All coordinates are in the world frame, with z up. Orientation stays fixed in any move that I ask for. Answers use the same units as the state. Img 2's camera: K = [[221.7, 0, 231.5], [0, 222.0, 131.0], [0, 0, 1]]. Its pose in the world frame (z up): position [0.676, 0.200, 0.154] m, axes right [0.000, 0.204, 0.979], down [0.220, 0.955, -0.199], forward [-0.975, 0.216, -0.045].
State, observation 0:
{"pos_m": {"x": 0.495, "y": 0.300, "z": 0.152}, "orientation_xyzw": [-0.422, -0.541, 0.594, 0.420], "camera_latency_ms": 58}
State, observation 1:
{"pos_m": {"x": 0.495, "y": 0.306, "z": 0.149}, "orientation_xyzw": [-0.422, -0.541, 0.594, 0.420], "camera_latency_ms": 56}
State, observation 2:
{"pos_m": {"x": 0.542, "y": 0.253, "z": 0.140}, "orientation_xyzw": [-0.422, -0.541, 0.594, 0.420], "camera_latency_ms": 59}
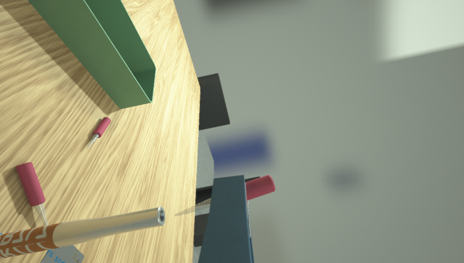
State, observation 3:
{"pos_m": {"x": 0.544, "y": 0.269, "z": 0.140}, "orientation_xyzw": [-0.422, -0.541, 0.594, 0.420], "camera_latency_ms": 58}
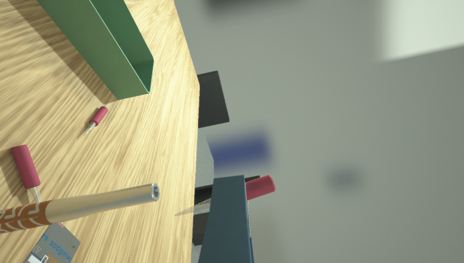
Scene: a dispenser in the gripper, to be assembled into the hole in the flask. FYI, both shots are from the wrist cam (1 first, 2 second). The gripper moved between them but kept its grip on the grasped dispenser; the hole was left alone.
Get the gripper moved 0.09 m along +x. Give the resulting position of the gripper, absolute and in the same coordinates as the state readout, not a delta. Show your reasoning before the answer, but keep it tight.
Now at {"x": 0.544, "y": 0.269, "z": 0.140}
Move by {"x": 0.090, "y": 0.000, "z": 0.000}
x: 0.544 + 0.090 = 0.634
y: 0.269 + 0.000 = 0.269
z: 0.140 + 0.000 = 0.140
Answer: {"x": 0.634, "y": 0.269, "z": 0.140}
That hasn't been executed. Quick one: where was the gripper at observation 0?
{"x": 0.495, "y": 0.300, "z": 0.152}
